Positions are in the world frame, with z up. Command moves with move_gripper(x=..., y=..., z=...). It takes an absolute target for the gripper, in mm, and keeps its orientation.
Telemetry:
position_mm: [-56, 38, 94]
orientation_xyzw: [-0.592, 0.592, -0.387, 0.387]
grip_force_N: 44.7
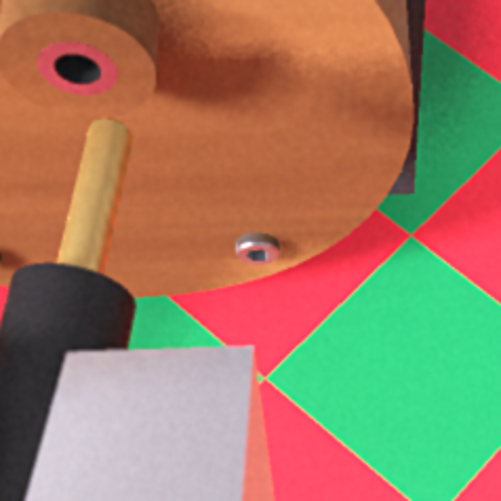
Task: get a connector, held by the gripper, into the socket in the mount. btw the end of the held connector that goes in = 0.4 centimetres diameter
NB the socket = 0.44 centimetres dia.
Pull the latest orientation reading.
[-0.592, 0.592, -0.387, 0.387]
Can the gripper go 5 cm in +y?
move_gripper(x=-56, y=88, z=94)
